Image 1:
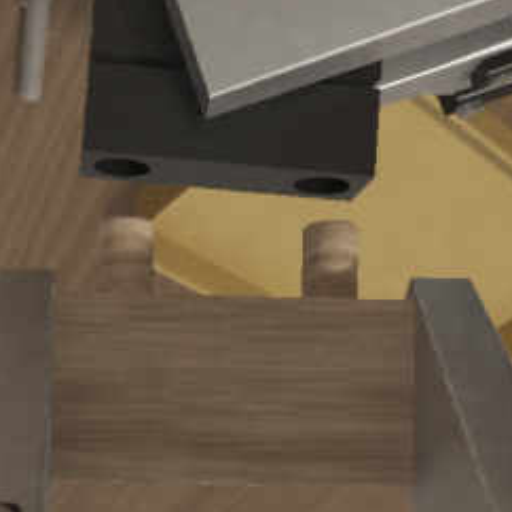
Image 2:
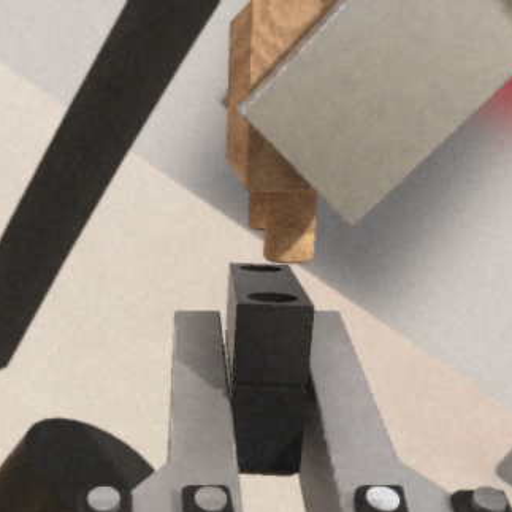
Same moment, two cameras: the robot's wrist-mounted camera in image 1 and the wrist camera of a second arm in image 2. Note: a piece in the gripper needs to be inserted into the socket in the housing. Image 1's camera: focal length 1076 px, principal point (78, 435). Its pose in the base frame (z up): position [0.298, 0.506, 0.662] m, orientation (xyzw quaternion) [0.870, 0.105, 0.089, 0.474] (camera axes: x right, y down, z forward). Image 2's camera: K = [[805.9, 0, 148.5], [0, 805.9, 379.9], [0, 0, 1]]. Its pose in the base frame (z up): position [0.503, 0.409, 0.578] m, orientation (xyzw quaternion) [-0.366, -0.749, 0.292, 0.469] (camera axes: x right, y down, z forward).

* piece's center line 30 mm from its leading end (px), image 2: (286, 63)
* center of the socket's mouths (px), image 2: (266, 281)
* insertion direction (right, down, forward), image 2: [-0.03, 0.96, 0.29]
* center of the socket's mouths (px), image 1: (222, 176)
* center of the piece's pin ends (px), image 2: (277, 242)
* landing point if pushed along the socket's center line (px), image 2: (273, 283)
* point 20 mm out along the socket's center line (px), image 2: (274, 169)
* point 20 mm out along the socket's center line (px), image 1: (212, 309)
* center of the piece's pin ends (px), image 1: (228, 223)

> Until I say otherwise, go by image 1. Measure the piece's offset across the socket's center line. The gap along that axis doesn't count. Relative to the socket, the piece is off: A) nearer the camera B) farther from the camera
A

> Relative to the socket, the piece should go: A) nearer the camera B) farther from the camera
B
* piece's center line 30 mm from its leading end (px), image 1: (224, 427)

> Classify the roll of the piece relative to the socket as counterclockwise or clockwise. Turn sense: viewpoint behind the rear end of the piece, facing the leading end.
counterclockwise

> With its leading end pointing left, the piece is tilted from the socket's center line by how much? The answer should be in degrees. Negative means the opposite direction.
3

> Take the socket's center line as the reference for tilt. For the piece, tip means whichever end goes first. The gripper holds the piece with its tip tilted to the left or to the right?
The tip is tilted to the left.
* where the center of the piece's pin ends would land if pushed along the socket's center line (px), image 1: (231, 174)

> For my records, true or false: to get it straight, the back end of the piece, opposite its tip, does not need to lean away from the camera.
True

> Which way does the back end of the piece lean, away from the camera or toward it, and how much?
Away from the camera, 2 degrees.

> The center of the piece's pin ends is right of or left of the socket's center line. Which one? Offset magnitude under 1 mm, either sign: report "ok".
right

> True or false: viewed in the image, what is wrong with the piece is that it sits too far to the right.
True
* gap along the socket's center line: 7 mm

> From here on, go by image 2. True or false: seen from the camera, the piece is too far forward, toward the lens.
True
